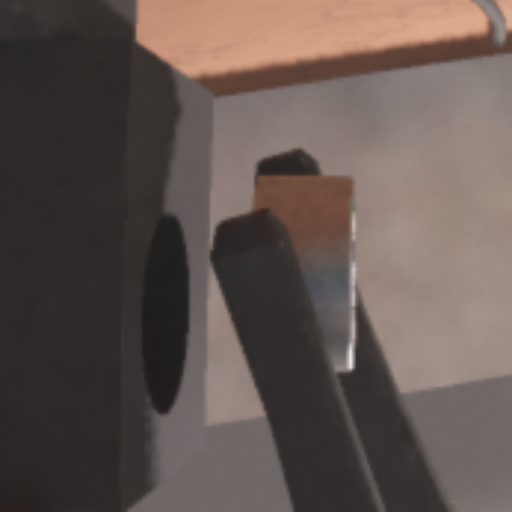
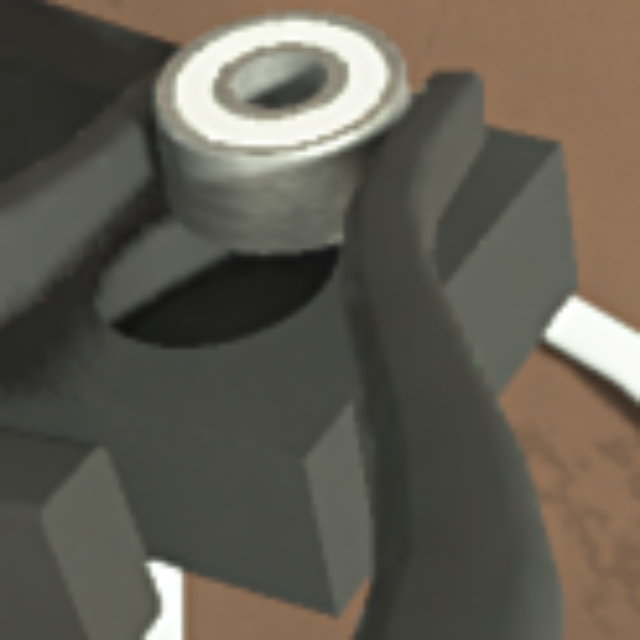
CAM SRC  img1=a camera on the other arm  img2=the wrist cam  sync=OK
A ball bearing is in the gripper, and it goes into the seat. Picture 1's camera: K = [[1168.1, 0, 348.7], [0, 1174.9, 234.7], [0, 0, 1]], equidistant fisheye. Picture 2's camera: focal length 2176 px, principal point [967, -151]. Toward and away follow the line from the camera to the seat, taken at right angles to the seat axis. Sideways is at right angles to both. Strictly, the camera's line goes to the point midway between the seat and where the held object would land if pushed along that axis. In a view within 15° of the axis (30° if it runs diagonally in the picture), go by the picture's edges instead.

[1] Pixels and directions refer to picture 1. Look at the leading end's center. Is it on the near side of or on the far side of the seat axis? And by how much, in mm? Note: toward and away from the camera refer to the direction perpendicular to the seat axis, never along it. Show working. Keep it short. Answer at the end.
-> Picture 1: leading end at [258, 271], seat at [167, 313]
Picture 2: leading end at [291, 173], seat at [218, 264]
Let g be the gap along the axis, d the offset away from picture 1's camera, and s the offset downward in picture 1
s ≈ -4.1 mm
In picture 1 it looks 8.4 mm out along the axis: 0.97 g + 0.24 d = 8.4
In picture 2 it looks 6.6 mm across the axis (right is positive): 0.7 d - 0.71 s = 6.6
Solving: g = 7.4 mm, d = 5.3 mm
Final answer: Far side, 5.3 mm
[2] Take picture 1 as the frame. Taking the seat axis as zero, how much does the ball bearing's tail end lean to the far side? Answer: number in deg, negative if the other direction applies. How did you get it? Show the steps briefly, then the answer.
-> If it were straight, the ball bearing would be seen about 81° from end-on
It's seen about 85° from end-on
Its tail end leans 85 - 81 = 4° to the far side, so its leading end points to the near side
Final answer: 4
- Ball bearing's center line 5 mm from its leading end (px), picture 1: [311, 272]
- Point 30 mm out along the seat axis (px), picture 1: [501, 324]
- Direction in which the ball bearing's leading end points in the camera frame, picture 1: [-1.00, -0.02, 0.01]
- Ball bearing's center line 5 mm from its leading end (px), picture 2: [285, 122]
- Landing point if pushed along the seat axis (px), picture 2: [306, 247]
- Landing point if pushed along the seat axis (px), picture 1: [181, 269]
